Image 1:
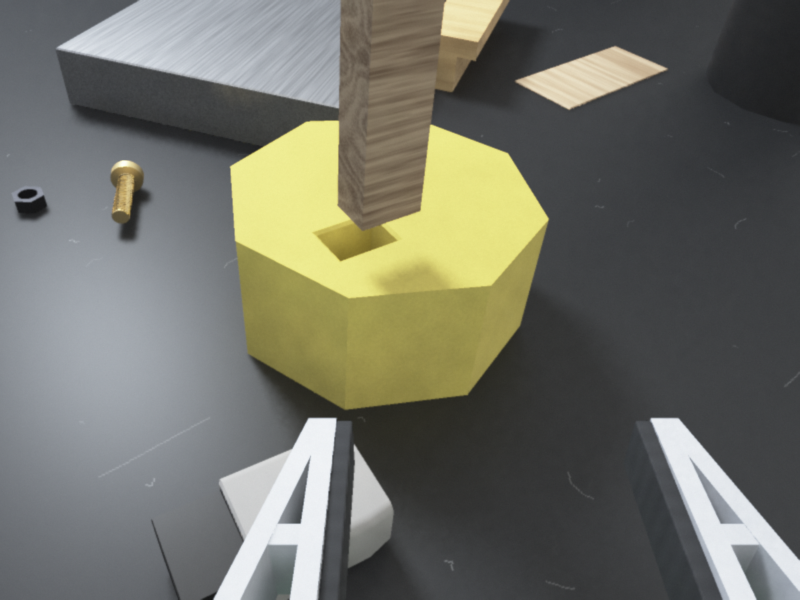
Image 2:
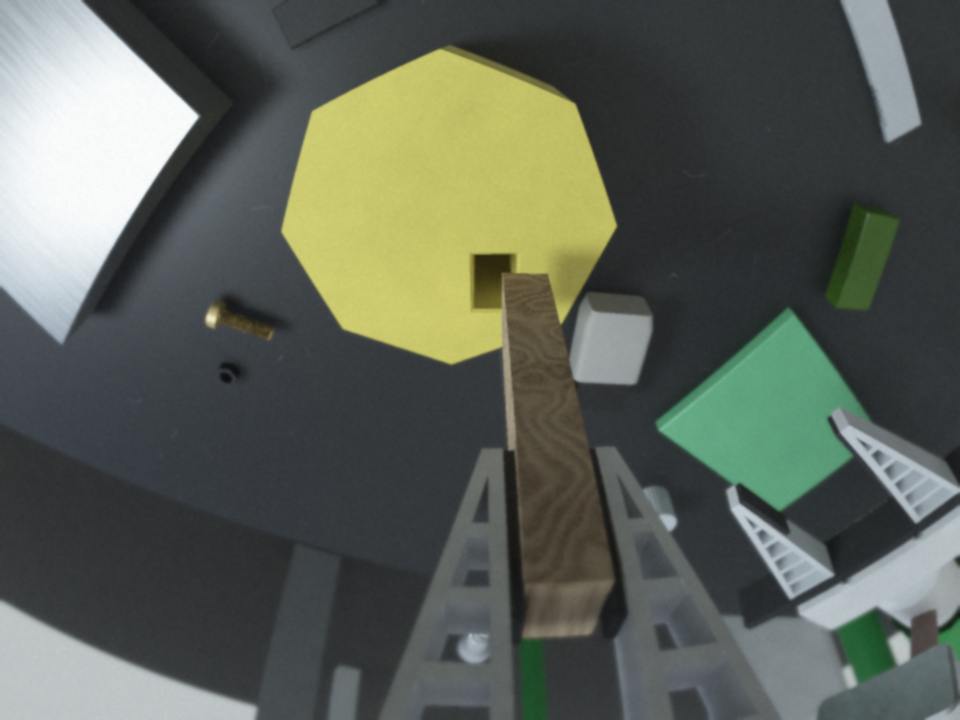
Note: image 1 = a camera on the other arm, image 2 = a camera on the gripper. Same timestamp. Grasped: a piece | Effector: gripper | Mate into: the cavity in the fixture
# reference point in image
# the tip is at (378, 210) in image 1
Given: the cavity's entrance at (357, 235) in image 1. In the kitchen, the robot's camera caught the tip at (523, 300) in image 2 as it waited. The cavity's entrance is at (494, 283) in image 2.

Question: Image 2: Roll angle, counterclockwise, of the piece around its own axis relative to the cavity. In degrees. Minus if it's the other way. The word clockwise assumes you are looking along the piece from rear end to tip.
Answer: -0.4
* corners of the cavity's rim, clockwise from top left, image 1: (316, 233), (372, 214), (398, 238), (340, 259)
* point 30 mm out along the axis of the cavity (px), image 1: (361, 131)
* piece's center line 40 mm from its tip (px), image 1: (389, 49)
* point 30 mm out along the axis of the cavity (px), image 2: (497, 343)
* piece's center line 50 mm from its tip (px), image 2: (542, 436)
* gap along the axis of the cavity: 12.0 mm
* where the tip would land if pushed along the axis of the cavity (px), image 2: (520, 279)
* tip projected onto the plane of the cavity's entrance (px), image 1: (376, 249)
